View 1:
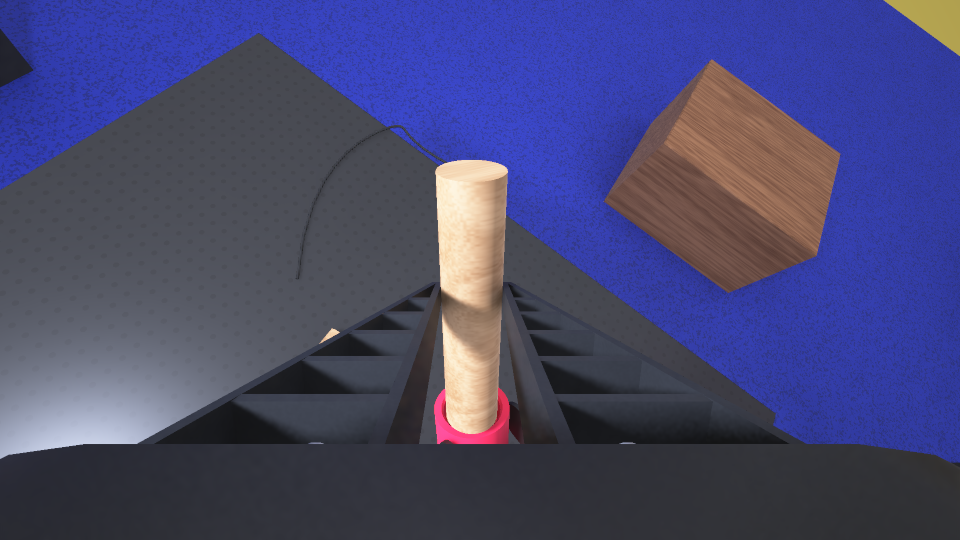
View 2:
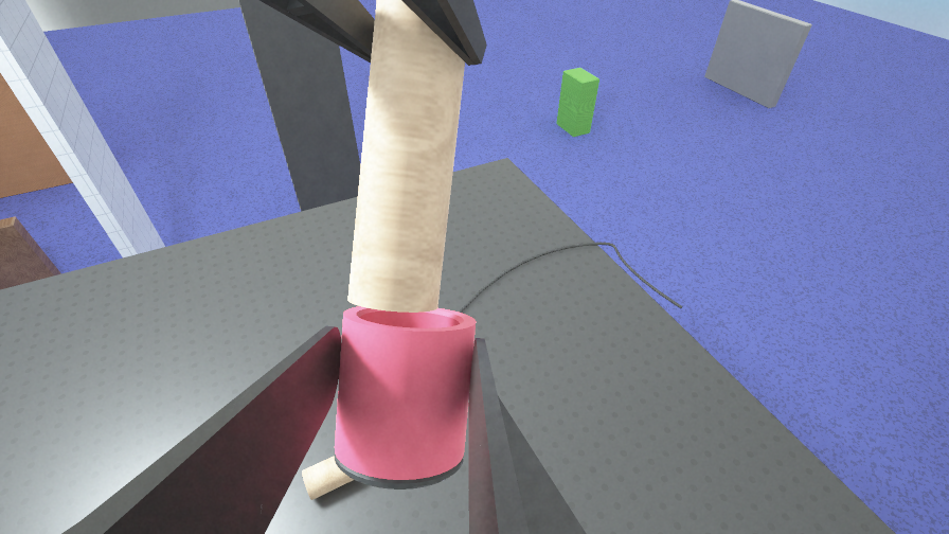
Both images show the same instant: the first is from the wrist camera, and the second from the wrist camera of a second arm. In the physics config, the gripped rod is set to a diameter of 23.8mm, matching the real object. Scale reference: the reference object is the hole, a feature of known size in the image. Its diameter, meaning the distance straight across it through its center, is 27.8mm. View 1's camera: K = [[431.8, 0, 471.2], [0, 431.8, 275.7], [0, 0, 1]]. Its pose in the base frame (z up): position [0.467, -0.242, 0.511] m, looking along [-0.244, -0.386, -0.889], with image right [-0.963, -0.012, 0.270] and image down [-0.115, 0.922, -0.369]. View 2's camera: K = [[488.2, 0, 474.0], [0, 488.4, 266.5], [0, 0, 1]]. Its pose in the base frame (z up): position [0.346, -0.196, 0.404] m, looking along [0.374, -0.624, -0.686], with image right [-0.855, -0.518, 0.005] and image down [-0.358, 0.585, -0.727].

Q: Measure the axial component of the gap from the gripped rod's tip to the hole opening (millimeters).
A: 4 mm

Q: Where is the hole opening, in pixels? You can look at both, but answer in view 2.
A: (410, 316)

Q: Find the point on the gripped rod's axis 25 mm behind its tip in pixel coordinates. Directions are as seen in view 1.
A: (471, 373)

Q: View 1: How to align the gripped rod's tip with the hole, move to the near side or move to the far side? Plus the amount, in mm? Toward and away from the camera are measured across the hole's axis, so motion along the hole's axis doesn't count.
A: Far side, 8 mm

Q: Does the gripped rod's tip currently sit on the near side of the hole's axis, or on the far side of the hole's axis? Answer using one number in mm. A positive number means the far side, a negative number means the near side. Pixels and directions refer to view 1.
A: -8

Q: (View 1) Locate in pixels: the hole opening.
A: (471, 406)

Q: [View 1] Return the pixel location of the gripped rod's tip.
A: (471, 412)

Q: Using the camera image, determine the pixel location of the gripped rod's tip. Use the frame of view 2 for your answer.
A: (393, 303)

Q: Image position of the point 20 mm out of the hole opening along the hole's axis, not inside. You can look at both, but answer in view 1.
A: (470, 377)

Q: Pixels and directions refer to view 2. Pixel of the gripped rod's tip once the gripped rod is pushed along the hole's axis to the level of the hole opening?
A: (392, 319)

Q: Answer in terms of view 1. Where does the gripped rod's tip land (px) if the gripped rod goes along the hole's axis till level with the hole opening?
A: (471, 419)

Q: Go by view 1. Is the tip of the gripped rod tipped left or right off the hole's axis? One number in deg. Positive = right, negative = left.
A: -1

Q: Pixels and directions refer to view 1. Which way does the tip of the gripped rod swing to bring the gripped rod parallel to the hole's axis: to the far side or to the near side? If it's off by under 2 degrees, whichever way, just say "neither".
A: neither

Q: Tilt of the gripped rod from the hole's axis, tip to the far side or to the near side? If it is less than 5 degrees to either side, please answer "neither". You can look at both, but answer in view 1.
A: neither

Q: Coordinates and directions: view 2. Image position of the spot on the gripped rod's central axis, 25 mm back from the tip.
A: (403, 209)
